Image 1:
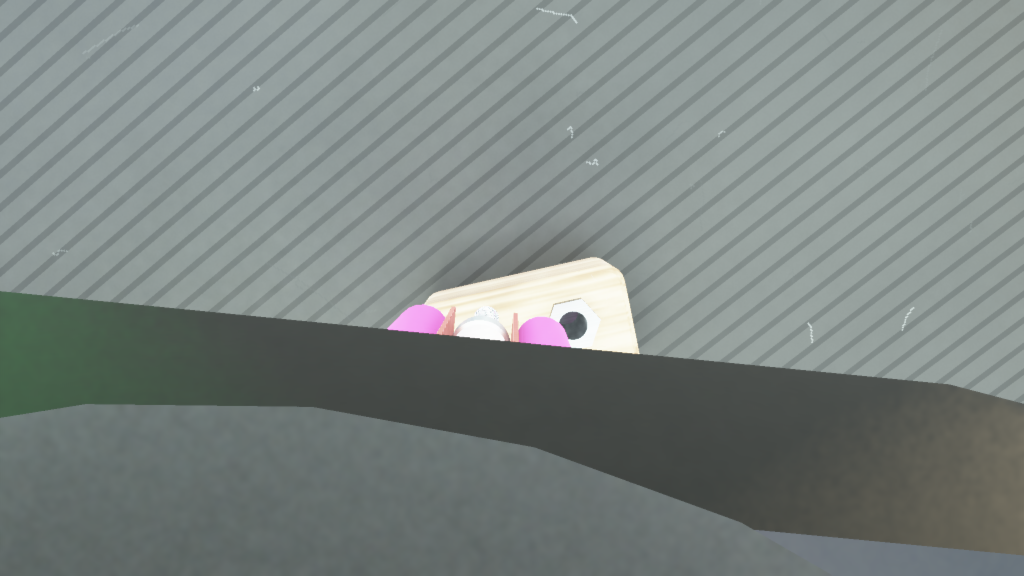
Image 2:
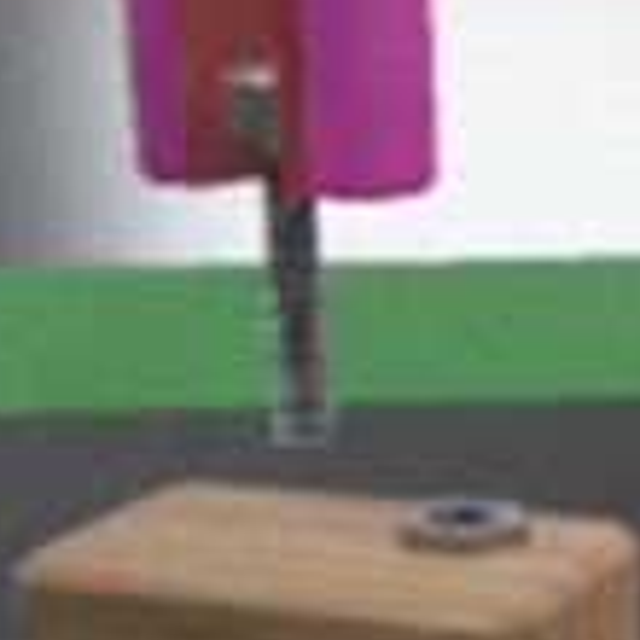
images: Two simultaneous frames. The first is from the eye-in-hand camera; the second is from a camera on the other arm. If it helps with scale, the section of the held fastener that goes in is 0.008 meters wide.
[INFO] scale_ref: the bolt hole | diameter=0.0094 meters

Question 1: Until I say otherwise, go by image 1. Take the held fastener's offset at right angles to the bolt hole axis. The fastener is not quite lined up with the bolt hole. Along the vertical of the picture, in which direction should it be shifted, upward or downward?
Downward

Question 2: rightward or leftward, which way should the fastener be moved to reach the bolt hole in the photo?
rightward
